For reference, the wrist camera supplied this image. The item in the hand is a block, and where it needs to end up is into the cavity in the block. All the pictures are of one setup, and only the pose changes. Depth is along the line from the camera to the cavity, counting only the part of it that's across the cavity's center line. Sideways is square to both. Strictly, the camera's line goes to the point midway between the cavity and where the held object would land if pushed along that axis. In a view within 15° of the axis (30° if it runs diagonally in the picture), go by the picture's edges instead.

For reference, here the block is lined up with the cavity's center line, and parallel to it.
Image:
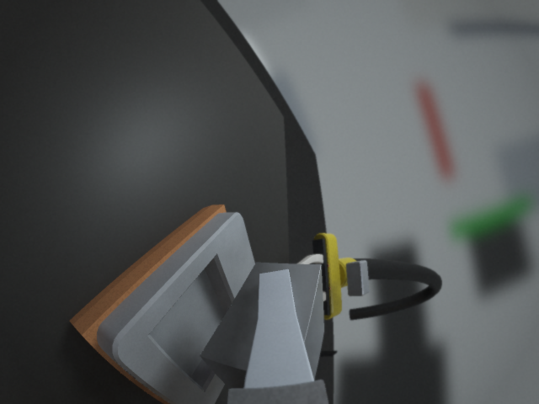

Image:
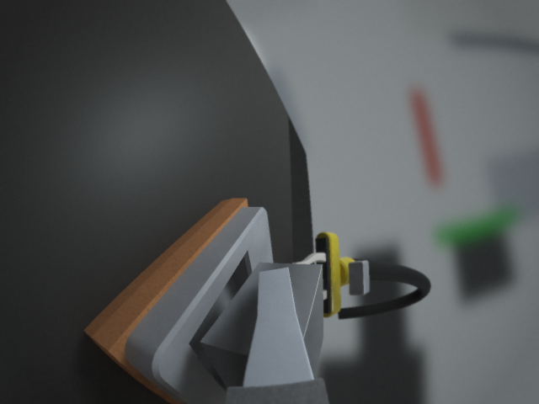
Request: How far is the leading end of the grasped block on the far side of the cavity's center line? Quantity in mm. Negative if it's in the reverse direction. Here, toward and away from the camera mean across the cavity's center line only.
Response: -1.9
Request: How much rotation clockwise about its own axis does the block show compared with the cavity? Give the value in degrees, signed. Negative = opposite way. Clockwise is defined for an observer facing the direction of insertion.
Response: 7
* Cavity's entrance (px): (237, 328)
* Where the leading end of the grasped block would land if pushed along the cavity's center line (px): (234, 333)

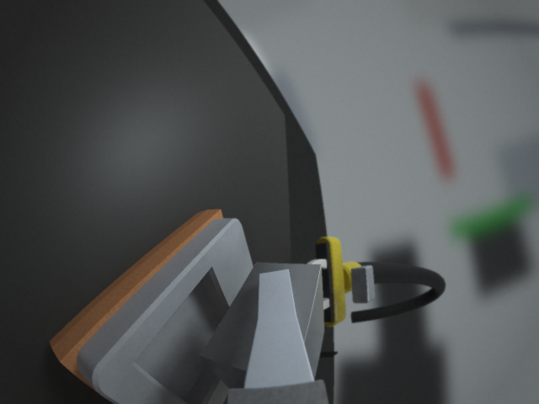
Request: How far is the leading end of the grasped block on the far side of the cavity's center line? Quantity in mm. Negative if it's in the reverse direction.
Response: 9.2
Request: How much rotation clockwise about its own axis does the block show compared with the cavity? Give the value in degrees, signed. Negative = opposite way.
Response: 0
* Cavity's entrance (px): (203, 348)
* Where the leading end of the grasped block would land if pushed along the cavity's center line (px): (218, 330)

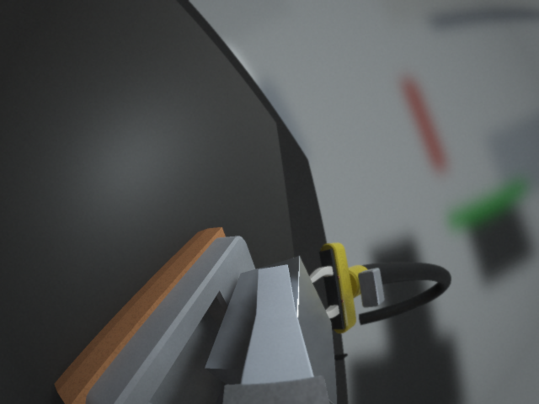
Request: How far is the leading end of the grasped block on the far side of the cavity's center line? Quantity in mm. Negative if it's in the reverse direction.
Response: 10.7
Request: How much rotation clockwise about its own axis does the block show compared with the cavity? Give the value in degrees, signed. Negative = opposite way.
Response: 0
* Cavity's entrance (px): (219, 376)
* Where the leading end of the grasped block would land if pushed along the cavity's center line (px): (236, 343)

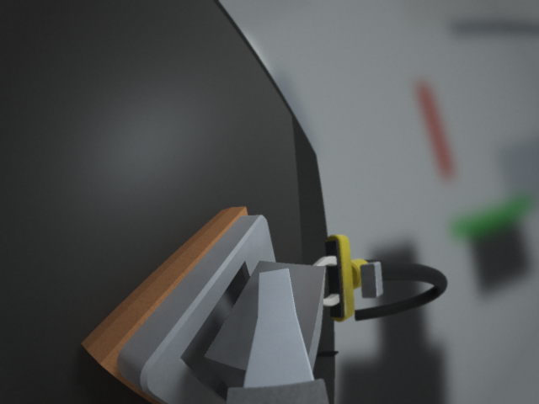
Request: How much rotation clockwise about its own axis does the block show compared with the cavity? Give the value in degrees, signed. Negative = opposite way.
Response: 0
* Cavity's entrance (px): (237, 341)
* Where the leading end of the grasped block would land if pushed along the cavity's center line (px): (237, 334)

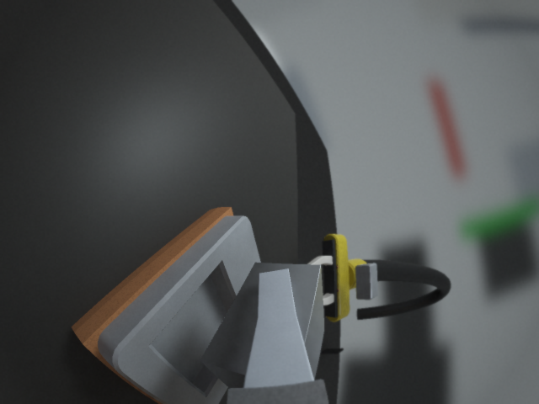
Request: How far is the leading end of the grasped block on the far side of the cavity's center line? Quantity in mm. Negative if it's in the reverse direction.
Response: 0.0
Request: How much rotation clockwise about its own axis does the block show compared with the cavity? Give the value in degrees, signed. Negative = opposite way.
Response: -2
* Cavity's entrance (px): (212, 335)
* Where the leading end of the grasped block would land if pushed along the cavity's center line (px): (214, 327)

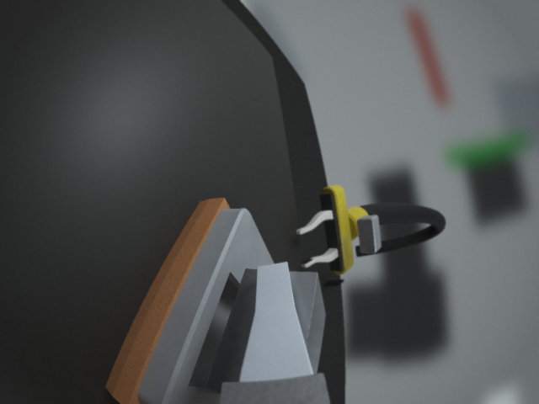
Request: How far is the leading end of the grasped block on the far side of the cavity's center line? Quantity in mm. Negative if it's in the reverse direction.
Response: -5.5
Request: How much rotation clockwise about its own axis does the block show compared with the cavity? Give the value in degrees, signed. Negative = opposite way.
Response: 0
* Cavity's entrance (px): (236, 344)
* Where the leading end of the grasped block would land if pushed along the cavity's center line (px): (233, 337)
